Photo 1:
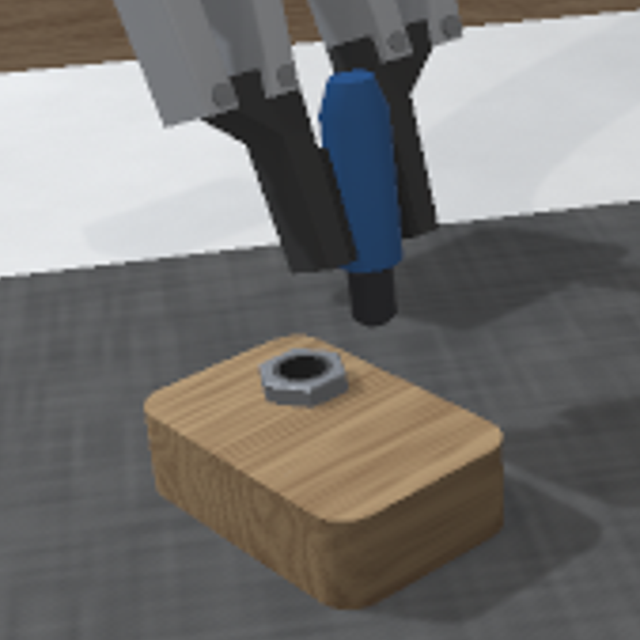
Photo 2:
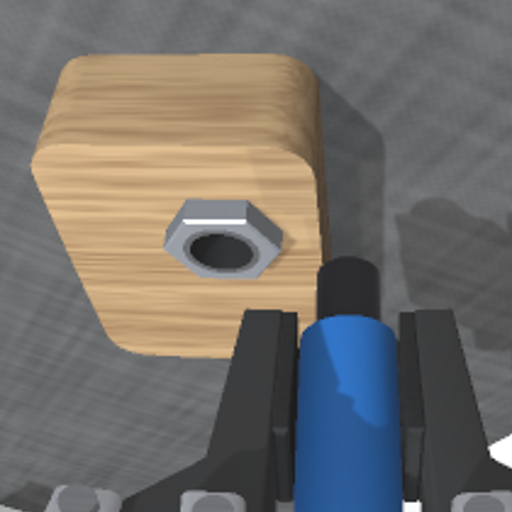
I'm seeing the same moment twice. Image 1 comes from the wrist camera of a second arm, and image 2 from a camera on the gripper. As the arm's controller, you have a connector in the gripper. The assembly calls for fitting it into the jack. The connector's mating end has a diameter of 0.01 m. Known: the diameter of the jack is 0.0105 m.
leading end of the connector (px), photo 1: (375, 320)
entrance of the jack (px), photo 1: (302, 367)
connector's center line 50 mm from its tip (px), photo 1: (351, 92)
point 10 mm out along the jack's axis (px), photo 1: (298, 325)
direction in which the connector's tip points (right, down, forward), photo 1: [0.12, 0.89, 0.43]
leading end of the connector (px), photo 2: (348, 268)
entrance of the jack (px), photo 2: (221, 252)
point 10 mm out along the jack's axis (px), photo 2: (215, 304)
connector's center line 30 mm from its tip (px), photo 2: (348, 436)
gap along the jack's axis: 3.2 mm
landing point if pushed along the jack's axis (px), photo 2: (348, 252)
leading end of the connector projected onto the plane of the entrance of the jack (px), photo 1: (376, 333)

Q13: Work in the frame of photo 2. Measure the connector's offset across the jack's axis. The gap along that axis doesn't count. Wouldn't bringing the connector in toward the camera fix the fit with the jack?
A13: No

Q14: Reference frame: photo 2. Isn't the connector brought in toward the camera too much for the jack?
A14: Yes

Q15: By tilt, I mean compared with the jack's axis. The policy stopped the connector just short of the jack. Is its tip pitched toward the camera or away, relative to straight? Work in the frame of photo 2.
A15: Its tip is pitched away from the camera.

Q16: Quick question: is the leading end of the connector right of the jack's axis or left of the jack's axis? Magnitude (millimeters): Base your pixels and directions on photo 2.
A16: right, 20.6 mm

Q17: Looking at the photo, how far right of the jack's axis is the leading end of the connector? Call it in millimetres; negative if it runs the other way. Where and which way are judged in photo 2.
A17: 20.6

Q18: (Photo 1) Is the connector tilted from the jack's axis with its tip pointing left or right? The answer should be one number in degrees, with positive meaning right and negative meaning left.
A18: 2

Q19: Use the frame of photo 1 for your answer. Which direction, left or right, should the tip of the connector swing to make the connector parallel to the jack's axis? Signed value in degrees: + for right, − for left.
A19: -2
